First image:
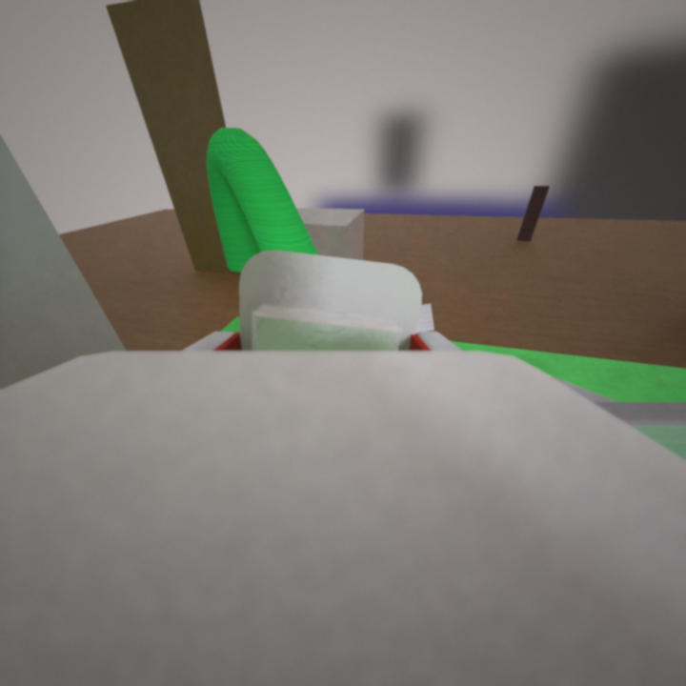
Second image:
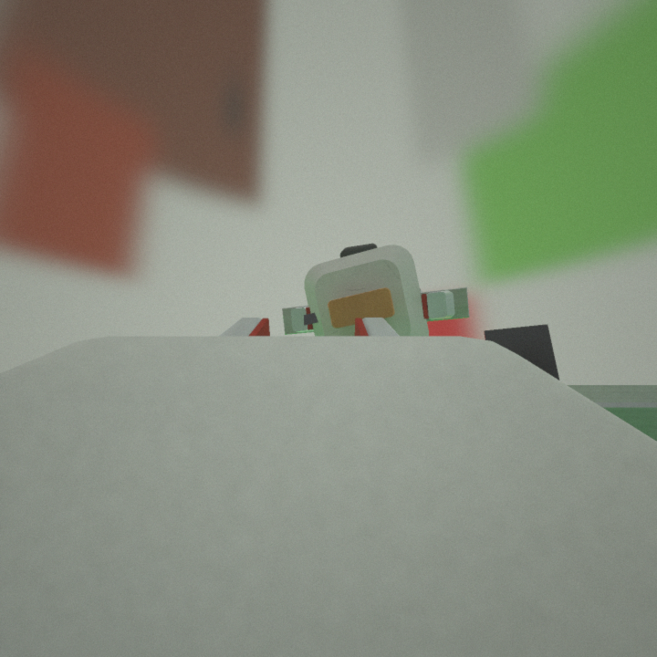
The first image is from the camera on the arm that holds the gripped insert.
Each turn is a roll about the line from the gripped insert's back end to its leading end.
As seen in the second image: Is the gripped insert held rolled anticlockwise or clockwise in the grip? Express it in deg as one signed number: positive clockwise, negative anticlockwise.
-6.5
